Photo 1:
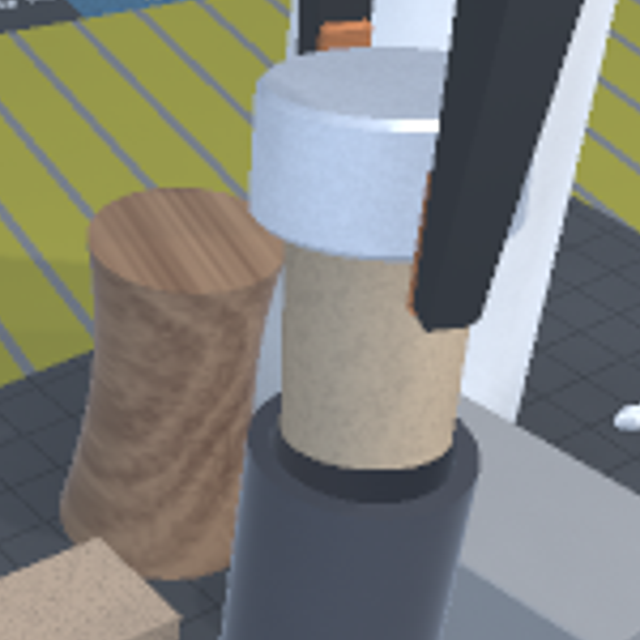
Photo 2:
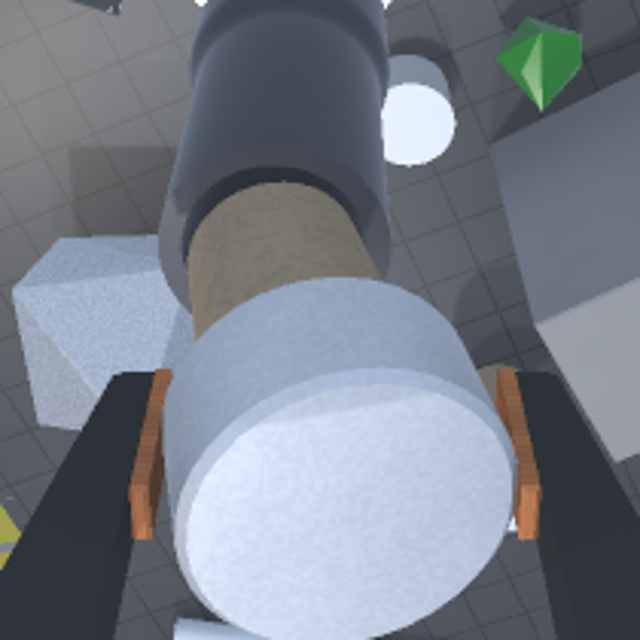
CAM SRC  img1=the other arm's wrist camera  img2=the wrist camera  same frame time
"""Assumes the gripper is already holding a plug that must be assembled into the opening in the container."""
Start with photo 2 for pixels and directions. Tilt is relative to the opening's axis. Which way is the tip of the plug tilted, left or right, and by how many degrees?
Left, 12 degrees

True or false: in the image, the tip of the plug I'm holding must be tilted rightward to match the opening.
True

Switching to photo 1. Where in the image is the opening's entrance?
(362, 445)

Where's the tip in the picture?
(365, 431)

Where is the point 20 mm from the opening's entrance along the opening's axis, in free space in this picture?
(385, 318)

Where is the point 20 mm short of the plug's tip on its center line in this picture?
(378, 287)

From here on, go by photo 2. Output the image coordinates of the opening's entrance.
(274, 248)

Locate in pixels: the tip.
(273, 258)

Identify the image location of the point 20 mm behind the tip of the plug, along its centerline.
(302, 352)

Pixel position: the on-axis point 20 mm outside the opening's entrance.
(266, 340)

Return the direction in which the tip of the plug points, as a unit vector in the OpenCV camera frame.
[-0.20, -0.41, 0.89]

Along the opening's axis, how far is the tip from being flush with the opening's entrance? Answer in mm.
2 mm

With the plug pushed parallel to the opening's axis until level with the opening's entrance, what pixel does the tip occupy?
(274, 248)

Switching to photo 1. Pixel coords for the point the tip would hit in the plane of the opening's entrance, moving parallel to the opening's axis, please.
(362, 445)
